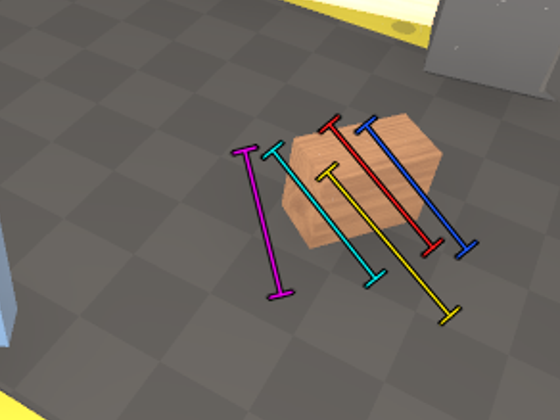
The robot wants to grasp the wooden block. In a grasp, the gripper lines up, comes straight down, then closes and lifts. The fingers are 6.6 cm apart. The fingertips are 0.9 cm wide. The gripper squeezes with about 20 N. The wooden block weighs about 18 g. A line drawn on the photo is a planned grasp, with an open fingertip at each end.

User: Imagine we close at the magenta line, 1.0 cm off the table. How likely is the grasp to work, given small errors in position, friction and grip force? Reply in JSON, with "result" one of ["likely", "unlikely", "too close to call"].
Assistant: {"result": "unlikely"}
